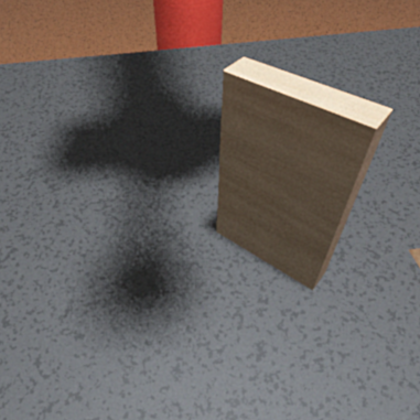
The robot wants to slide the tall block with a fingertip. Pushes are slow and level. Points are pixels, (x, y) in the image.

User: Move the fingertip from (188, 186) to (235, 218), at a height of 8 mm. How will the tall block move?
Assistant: It slides along with almost no turn.
